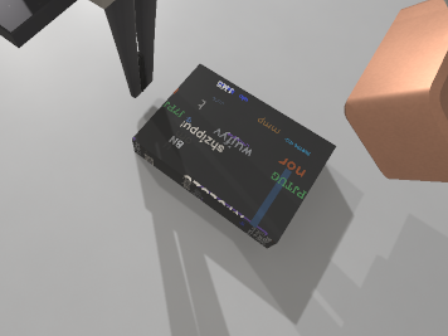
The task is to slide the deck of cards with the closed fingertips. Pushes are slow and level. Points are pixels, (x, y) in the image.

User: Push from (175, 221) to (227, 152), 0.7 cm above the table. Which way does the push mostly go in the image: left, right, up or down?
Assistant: up

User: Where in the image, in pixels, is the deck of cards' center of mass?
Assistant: (231, 149)

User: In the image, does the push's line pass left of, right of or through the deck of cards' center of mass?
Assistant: Through it

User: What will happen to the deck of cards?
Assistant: It slides along with almost no turn.
